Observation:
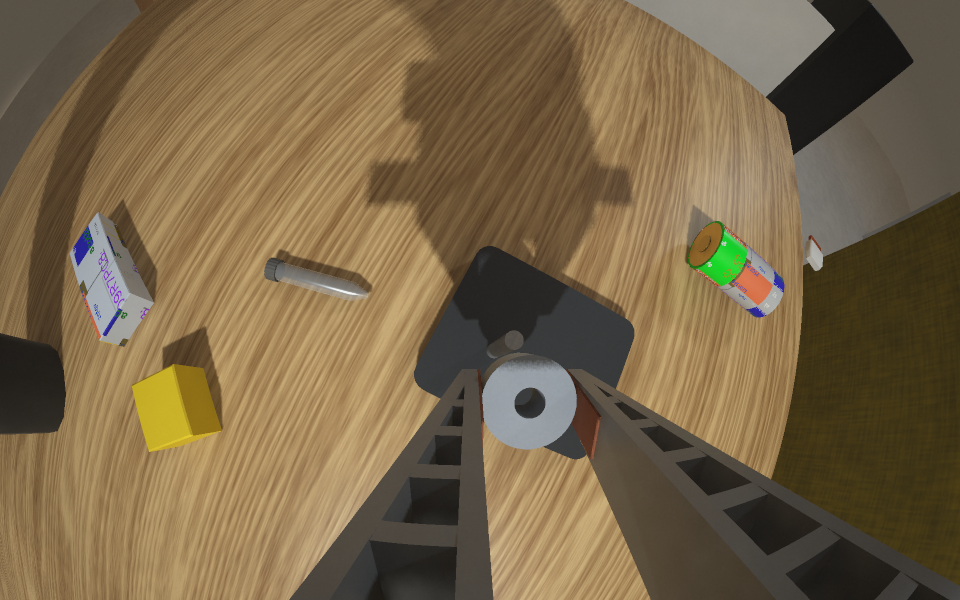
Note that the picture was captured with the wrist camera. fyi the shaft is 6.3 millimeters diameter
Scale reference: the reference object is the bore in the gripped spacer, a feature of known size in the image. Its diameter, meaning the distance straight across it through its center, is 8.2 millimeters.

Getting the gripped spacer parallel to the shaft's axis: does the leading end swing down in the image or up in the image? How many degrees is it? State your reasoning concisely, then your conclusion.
Leading end at (519, 392)
20 mm back along its center line: (530, 403)
If it were straight, that would be at (538, 393)
The difference has a component of 9.4 px down in the image
At about 3.84 px/mm, that's 9.4 / 3.84 = 2.4 mm
Its rear end leans asin(2.4 / 20) = 7° that way, so its leading end points up in the image
Answer: Down, 7 deg
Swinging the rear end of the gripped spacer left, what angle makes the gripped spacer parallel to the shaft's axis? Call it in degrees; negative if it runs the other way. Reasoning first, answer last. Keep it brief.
Leading end at (519, 392)
20 mm back along its center line: (530, 403)
If it were straight, that would be at (538, 393)
The difference has a component of 8.7 px left
At about 3.71 px/mm, that's 8.7 / 3.71 = 2.3 mm
Its rear end leans asin(2.3 / 20) = 7° that way, so its leading end points right
Answer: -7
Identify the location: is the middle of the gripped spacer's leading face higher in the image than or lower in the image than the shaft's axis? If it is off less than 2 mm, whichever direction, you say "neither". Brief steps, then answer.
Leading end at (519, 392), shaft at (514, 340)
Gap along the axis ≈ 2.2 mm
Pushed straight on, it lands at (517, 392)
Its miss has a component of 52.3 px down in the image
Scale that way ≈ 3.11 px/mm
Offset = 52.3 / 3.11 = 16.8 mm
Answer: Lower
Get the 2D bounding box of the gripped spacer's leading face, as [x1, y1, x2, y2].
[479, 352, 558, 430]
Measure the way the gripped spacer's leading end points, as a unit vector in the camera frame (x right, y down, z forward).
[-0.03, 0.12, 0.99]
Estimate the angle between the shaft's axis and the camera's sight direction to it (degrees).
16 deg
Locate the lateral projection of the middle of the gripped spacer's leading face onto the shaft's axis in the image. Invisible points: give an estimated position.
(515, 339)
